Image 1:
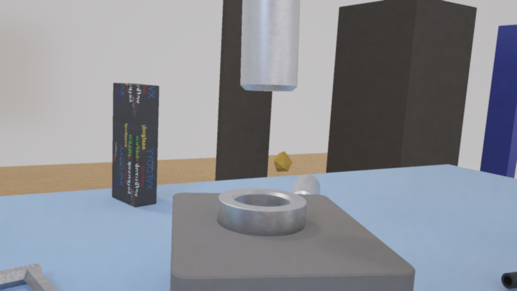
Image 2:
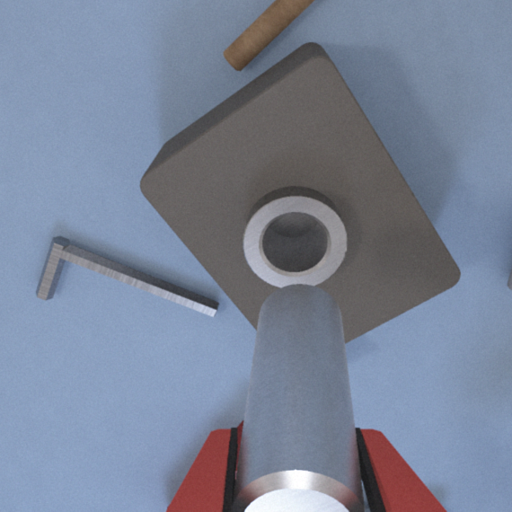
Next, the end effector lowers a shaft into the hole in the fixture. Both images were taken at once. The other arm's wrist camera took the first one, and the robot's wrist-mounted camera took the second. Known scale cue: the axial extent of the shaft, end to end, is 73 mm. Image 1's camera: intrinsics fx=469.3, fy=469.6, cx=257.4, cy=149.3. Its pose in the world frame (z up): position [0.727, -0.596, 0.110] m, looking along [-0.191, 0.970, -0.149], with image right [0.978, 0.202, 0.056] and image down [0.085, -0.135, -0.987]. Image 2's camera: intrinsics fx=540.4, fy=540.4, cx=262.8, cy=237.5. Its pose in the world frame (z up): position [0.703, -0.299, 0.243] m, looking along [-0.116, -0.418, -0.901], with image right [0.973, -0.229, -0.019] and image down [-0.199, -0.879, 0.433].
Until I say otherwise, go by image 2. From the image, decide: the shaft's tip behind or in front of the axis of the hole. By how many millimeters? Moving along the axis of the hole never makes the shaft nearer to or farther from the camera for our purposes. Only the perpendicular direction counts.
behind, 0.1 mm
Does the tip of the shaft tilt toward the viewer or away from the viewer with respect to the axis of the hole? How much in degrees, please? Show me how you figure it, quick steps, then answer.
If it were straight, the shaft would be seen about 34° from end-on
It's seen about 32° from end-on
Its back end leans 34 - 32 = 2° toward the viewer, so its tip points away from the viewer
=> away, 2°
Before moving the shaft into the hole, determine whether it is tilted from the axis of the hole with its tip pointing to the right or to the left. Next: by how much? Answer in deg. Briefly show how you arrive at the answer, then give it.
Tip at [300, 316]
50 mm back along its center line: [298, 438]
If it were straight, that would be at [309, 445]
The difference has a component of 10.5 px to the left
At about 4.56 px/mm, that's 10.5 / 4.56 = 2.3 mm
Its back end leans asin(2.3 / 50) = 3° that way, so its tip points to the right
=> right, 3°
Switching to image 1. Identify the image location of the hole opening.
[262, 198]
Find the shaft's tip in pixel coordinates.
[268, 90]
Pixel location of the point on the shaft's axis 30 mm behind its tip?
[270, 20]
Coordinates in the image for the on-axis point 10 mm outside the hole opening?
[263, 176]
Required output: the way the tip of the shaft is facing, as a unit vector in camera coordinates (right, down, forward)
[-0.03, 1.00, 0.09]
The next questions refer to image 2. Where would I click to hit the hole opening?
[294, 245]
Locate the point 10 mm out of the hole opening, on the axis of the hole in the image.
[295, 257]
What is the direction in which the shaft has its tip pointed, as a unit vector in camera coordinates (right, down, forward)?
[0.07, -0.40, 0.92]
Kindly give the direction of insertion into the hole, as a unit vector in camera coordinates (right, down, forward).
[0.02, -0.43, 0.90]
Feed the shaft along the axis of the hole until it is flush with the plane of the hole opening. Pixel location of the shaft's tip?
[294, 245]
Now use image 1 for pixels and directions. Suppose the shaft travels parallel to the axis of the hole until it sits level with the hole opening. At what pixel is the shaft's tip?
[262, 198]
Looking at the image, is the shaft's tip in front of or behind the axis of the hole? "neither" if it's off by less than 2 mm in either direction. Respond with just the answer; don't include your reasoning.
neither
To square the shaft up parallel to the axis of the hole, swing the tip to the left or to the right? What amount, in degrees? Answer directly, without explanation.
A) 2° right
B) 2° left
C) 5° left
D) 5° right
B
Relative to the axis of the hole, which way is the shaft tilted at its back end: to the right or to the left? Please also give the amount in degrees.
left, 2°
